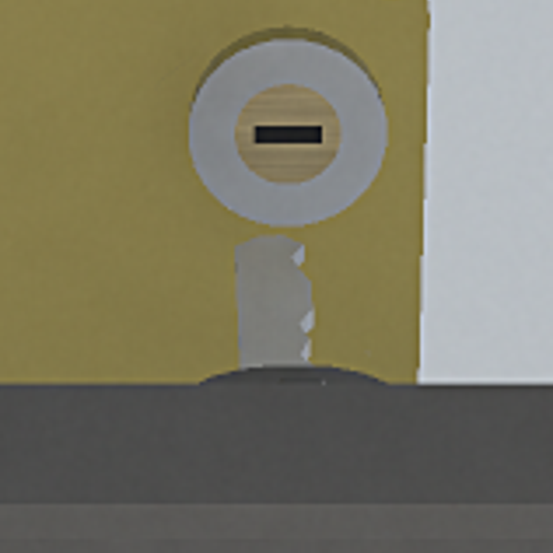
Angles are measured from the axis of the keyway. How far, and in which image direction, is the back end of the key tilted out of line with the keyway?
1.6° to the right

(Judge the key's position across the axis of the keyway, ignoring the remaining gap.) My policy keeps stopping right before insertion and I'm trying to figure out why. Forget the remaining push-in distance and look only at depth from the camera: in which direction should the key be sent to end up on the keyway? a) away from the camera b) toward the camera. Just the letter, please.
b

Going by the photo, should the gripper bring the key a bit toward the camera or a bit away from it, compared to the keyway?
A bit toward the camera, 1.0 mm.

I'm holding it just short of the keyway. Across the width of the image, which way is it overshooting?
To the left.

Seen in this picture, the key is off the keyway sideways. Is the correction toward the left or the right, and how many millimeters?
Toward the right, 2.8 mm
